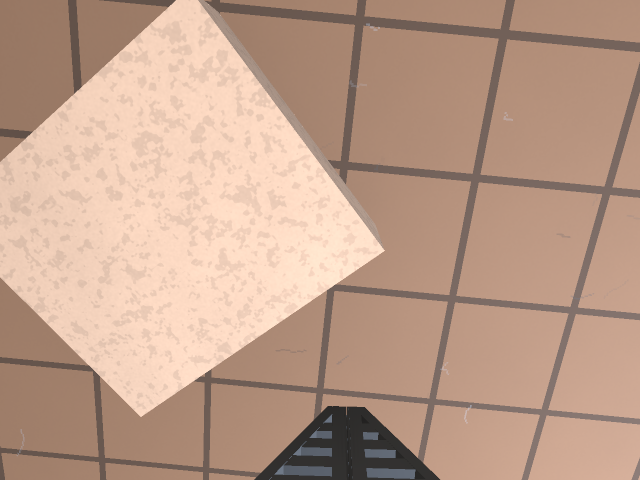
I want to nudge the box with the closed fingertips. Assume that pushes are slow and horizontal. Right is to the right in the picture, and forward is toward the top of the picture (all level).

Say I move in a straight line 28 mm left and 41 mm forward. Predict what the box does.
It slides along with almost no turn.

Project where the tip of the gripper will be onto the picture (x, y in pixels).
(242, 284)
